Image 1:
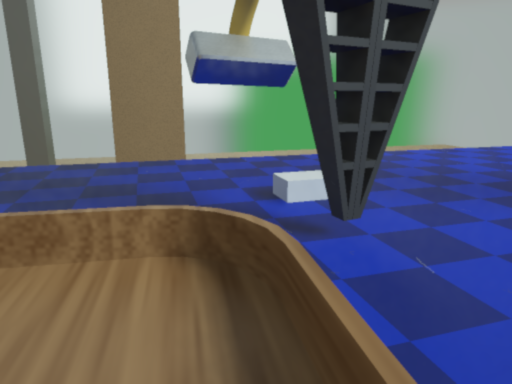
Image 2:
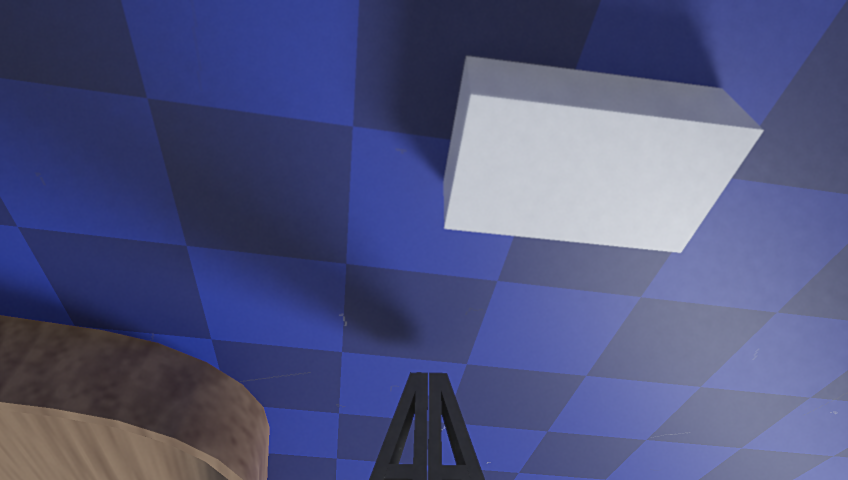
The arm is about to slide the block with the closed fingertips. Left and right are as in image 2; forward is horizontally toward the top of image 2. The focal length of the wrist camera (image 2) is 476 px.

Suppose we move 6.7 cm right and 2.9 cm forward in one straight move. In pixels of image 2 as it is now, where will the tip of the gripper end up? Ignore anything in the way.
(767, 307)

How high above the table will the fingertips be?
0.8 cm

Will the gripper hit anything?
No
